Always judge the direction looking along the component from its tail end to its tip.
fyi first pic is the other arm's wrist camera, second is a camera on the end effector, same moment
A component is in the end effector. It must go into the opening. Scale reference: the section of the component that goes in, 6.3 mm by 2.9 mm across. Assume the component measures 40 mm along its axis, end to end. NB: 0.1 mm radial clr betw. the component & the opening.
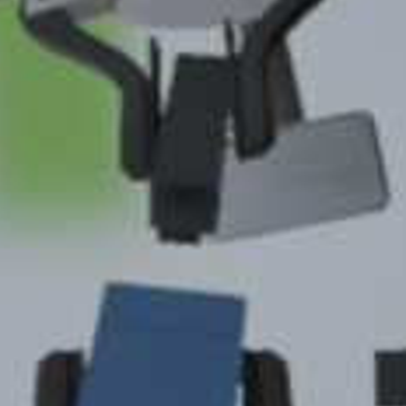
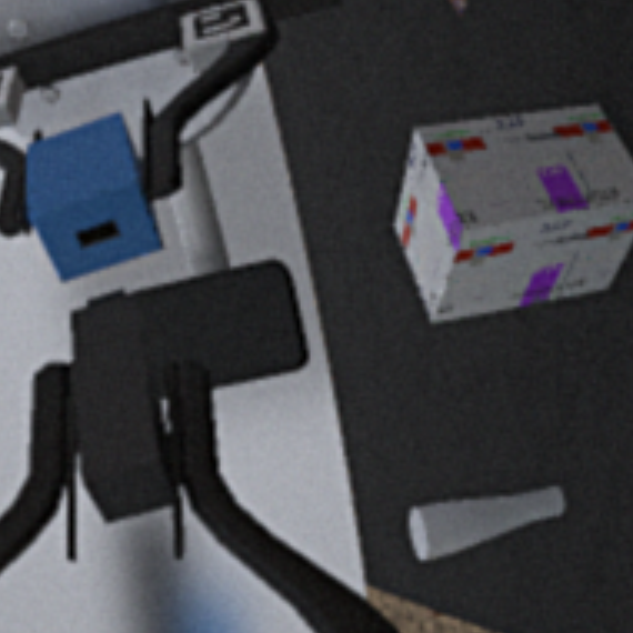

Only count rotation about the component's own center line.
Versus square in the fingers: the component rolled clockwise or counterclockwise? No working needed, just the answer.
Counterclockwise
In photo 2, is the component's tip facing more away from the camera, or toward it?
Away
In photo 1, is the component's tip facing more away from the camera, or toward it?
Toward
